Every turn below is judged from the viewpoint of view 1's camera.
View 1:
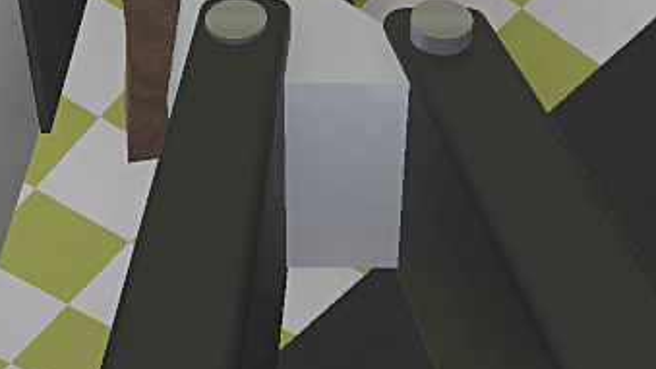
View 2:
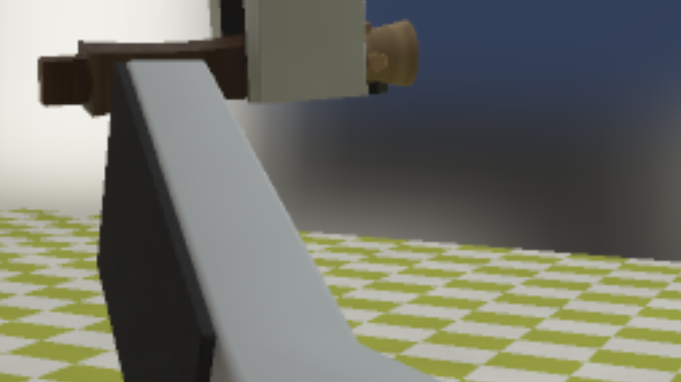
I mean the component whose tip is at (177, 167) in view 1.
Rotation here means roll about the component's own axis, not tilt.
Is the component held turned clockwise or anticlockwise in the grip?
anticlockwise
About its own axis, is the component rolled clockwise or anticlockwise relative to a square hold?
anticlockwise
